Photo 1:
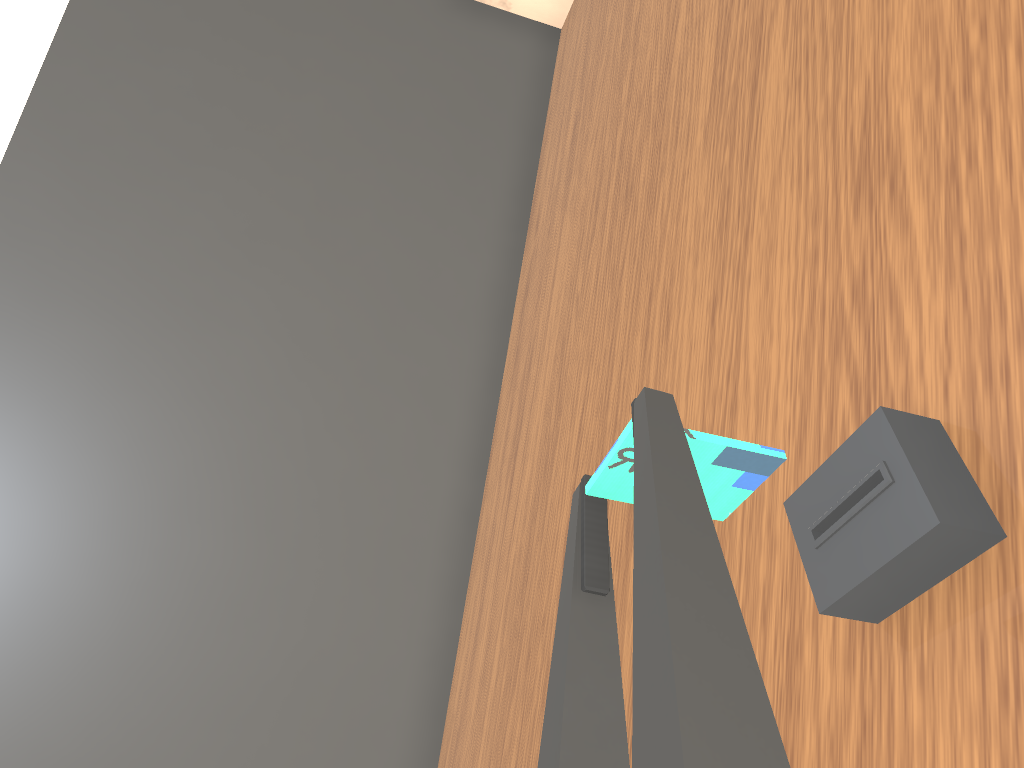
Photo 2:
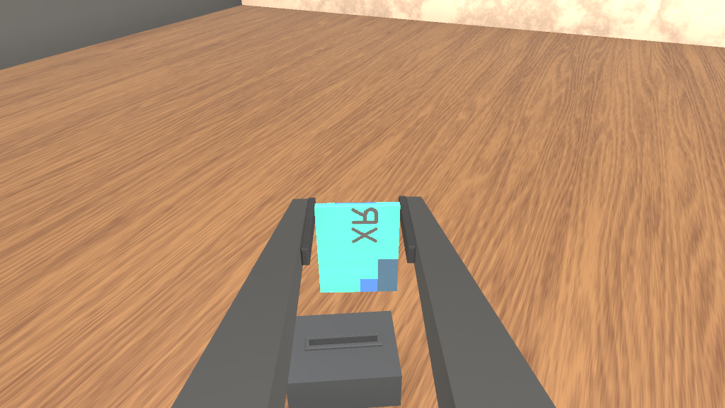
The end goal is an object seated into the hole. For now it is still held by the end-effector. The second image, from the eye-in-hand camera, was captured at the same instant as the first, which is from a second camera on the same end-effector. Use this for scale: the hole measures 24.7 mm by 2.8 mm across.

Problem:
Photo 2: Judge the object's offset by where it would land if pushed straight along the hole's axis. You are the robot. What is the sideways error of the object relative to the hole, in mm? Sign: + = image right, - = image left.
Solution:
+5.6 mm
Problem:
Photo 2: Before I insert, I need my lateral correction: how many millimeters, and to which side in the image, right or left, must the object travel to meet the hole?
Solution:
5.6 mm, left
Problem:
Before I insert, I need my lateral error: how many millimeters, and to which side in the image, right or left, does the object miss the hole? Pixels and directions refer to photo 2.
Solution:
5.6 mm, right
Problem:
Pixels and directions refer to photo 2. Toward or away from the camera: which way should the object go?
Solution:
Away from the camera
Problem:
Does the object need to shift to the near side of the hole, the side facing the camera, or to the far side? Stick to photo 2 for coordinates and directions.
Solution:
far
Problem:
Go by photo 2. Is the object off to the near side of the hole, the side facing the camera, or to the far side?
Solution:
near
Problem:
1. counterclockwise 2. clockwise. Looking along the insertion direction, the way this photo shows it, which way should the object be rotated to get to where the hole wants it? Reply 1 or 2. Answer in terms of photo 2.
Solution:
1
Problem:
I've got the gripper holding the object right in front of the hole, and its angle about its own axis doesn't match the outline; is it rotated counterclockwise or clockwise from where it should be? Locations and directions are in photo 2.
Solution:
It's rotated 3° clockwise from where it should be.
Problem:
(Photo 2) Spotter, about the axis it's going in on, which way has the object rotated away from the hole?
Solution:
Clockwise
